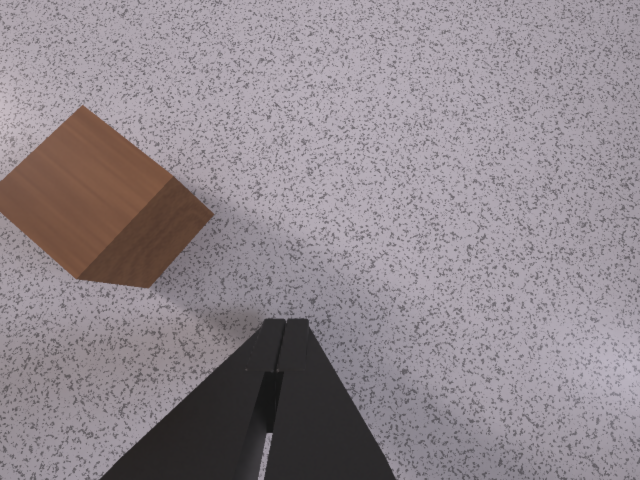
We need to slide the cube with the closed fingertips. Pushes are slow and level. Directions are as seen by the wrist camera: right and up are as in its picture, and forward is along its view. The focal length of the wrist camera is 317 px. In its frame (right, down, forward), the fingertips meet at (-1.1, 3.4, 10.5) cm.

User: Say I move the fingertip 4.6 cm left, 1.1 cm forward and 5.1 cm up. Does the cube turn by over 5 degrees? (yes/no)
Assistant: yes

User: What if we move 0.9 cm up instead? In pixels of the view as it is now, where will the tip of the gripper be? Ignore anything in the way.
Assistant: (286, 314)

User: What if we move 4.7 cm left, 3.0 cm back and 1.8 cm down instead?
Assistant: (73, 460)

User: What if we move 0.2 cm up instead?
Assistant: (286, 336)

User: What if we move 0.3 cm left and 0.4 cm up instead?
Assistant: (277, 330)

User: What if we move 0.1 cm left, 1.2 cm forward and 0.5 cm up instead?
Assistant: (288, 320)
